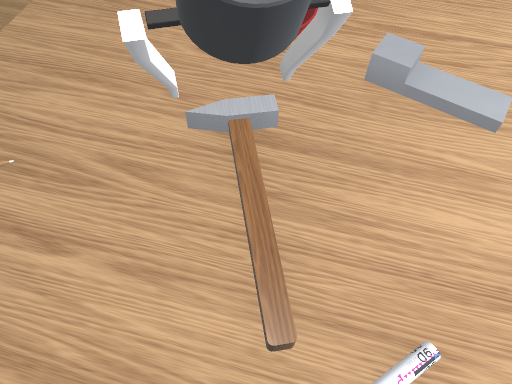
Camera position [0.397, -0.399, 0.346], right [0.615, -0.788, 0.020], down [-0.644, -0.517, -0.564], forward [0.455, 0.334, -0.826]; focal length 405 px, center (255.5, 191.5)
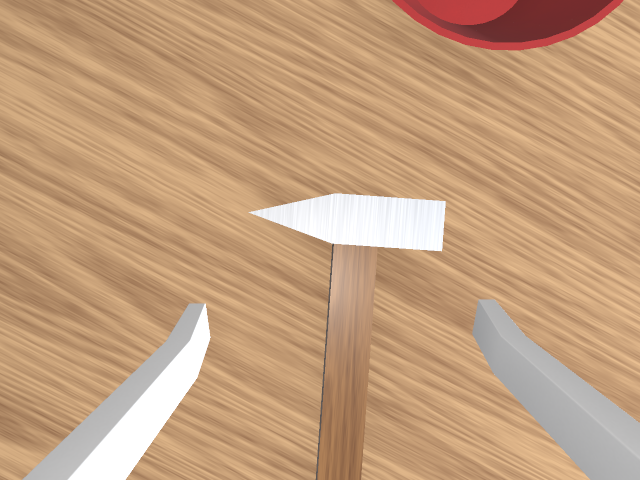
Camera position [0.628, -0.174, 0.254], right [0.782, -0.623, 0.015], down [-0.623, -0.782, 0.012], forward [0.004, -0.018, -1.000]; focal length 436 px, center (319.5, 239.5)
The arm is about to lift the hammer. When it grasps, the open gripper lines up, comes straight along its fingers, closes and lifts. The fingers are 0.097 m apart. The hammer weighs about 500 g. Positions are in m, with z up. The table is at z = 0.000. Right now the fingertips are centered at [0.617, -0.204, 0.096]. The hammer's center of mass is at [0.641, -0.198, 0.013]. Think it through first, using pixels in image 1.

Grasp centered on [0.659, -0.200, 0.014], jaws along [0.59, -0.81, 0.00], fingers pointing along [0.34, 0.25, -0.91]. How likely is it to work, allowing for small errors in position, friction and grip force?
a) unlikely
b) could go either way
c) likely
Open fingertips: [211, 115] and [296, 119]
Their height above the table: 0.014 m
Way in: a finger hits the hammer at [209, 114].
Answer: a
